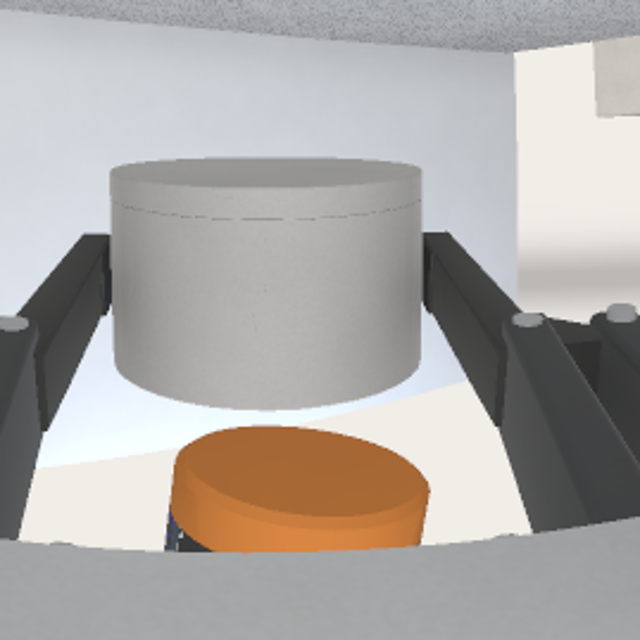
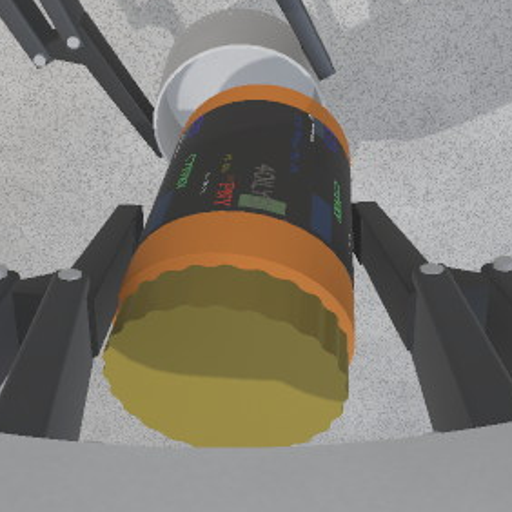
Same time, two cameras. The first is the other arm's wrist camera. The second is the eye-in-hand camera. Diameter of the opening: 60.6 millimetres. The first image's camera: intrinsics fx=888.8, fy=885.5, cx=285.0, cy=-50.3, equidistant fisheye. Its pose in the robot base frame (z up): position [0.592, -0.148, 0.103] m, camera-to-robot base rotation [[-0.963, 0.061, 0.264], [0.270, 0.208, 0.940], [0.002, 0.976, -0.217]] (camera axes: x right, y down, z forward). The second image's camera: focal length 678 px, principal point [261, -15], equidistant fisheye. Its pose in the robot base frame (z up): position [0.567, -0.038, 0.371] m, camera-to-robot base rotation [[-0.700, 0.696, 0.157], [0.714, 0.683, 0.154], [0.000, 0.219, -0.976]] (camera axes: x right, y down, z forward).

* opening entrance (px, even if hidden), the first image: [267, 358]
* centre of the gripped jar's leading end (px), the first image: [304, 466]
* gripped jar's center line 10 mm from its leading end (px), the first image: [298, 506]
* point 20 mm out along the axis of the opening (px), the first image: [267, 444]
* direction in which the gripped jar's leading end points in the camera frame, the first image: [0.13, -0.98, 0.18]
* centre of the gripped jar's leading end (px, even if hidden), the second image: [264, 157]
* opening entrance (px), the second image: [240, 126]
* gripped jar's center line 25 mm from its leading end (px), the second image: [256, 202]
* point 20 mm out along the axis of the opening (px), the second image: [240, 154]
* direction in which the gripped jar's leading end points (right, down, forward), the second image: [0.09, -0.31, 0.95]
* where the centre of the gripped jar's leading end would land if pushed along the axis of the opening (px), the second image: [261, 120]
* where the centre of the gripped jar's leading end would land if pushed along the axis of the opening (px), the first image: [304, 355]
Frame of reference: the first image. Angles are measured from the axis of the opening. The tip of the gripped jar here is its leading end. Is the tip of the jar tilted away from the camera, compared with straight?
Yes
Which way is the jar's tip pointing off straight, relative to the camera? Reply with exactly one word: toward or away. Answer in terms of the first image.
away
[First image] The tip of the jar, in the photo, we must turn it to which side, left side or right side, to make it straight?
left
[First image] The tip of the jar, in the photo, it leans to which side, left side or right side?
right
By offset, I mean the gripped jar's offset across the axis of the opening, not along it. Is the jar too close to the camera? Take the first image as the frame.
No.
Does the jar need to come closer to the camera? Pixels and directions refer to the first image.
Yes.
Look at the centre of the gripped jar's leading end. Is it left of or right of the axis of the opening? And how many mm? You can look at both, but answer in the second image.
7.5 mm right
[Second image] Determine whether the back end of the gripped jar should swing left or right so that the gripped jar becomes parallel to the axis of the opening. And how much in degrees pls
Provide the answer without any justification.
8° right
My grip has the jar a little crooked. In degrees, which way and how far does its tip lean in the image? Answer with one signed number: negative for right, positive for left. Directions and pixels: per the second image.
-8°
